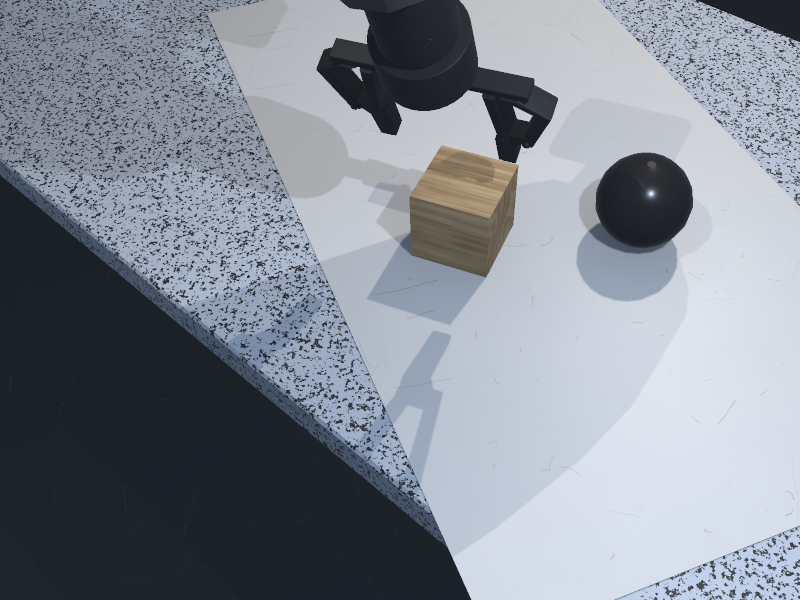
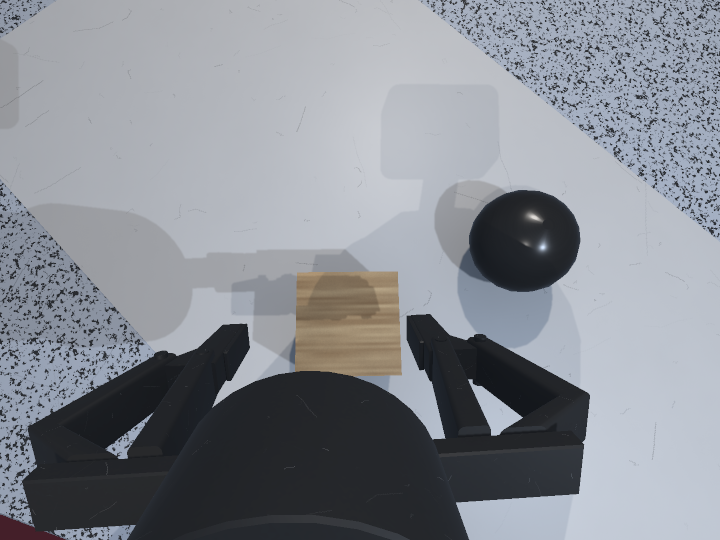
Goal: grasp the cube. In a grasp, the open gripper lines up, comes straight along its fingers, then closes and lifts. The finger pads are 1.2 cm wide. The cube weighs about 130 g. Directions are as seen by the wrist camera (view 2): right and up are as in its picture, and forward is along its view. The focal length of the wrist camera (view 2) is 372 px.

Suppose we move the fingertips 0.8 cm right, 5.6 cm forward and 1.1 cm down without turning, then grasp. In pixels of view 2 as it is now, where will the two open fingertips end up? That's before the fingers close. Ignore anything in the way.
[288, 337] and [407, 330]

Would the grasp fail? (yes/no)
no

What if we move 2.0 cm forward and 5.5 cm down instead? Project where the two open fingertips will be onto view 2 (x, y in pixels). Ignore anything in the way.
[260, 435] and [401, 426]

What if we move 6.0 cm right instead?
[376, 335] and [531, 327]
